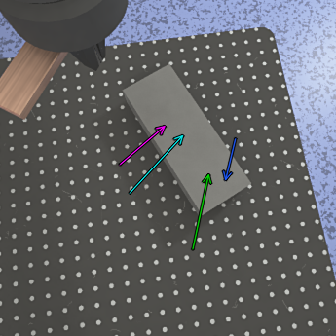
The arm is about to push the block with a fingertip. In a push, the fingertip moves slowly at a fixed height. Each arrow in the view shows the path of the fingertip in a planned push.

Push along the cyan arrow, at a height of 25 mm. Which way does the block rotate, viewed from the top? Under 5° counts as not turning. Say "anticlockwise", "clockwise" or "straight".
straight
